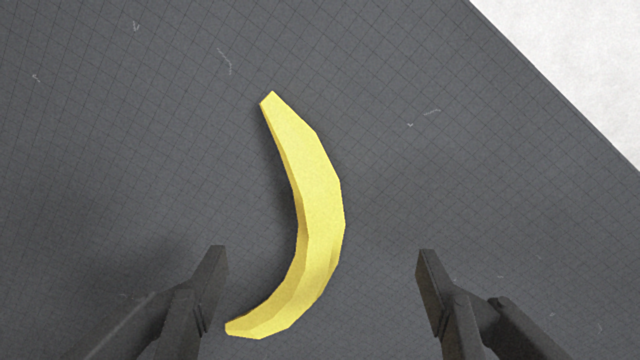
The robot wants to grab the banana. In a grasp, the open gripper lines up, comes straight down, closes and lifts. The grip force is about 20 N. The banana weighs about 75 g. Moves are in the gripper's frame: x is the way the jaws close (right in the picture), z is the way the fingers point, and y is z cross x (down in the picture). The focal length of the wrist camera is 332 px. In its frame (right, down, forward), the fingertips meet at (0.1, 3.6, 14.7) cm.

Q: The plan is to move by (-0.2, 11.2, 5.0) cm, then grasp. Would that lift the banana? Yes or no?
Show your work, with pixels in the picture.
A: Open fingertips: (260, 327) and (375, 330)
Their height above the table: 1.3 cm
Way in: a finger hits the banana at (257, 330).
Answer: No
